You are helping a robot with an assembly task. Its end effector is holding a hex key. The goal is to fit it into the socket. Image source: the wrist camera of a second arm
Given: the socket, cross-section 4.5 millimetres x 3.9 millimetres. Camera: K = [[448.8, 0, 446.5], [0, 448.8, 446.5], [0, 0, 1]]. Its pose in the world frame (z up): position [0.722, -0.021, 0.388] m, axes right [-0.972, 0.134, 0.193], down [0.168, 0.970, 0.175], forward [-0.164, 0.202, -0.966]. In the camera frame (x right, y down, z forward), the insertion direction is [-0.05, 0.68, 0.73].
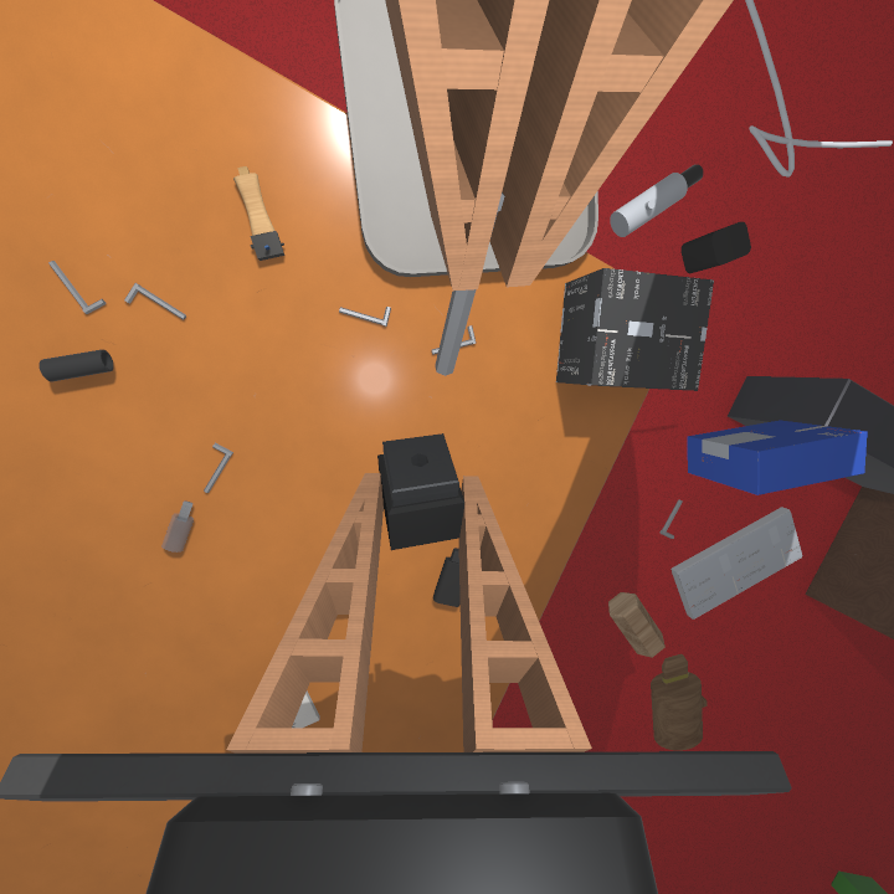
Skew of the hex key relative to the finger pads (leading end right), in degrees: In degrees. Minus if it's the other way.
-8

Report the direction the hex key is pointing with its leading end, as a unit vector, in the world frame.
[0.18, 0.73, -0.66]

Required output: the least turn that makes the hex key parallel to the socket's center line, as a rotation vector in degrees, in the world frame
[5, 4, 6]

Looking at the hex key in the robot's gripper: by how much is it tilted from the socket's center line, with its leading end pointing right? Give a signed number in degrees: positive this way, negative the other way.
-9

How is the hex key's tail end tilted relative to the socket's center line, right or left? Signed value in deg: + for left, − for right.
-9

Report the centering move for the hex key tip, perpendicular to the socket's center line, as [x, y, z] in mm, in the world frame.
[4.9, 0.0, 0.3]

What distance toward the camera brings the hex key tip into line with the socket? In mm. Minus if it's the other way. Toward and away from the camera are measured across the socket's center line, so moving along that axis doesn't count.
1.3

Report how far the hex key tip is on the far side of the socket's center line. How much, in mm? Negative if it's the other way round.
1.3

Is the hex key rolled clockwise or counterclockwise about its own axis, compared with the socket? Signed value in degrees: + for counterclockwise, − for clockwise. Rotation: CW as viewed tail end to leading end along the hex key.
-3

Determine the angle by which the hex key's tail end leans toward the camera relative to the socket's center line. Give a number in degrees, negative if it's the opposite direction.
3

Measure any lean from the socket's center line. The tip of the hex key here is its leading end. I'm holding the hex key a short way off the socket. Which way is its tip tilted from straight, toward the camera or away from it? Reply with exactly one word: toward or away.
away

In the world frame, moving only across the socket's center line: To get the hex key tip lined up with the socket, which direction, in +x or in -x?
+x

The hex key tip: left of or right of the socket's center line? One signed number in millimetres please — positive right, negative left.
4.8

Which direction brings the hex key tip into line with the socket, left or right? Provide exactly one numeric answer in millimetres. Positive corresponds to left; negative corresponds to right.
4.8
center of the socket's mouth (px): (419, 460)
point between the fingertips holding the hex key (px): (478, 249)
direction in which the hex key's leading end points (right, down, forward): [-0.20, 0.63, 0.75]
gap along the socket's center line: 26.3 mm
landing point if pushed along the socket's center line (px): (439, 456)
